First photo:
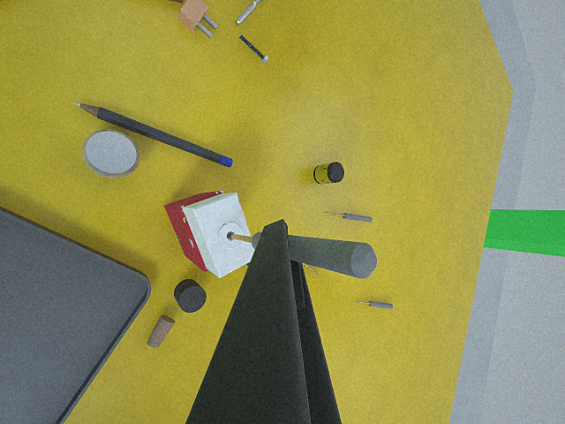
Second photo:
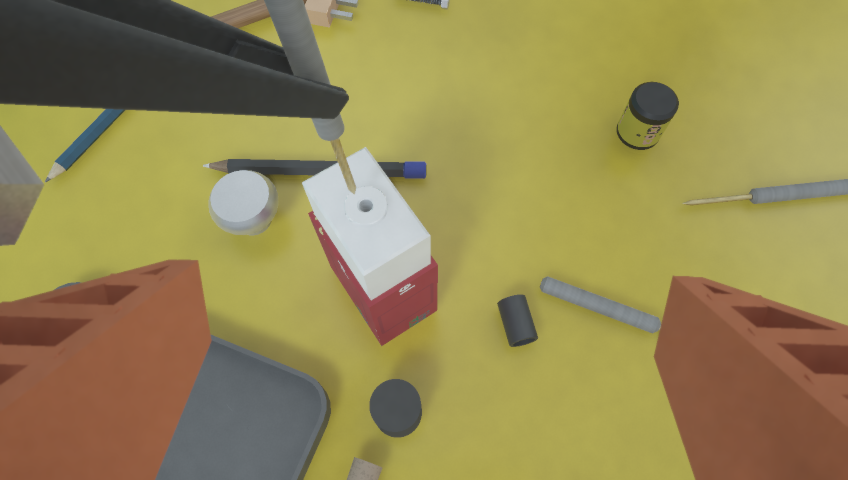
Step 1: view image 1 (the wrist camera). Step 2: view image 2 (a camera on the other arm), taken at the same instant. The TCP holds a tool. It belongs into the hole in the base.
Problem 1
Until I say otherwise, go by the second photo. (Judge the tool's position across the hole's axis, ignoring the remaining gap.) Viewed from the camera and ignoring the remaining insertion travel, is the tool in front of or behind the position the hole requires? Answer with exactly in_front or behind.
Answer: behind
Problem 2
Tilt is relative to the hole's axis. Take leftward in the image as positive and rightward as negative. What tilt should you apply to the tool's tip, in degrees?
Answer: 3°
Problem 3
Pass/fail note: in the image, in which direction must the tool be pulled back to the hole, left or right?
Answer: Right
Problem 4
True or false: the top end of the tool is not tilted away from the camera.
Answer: False
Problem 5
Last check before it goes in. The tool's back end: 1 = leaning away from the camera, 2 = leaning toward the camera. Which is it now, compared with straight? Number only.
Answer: 1
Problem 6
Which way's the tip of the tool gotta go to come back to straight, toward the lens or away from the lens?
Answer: Away
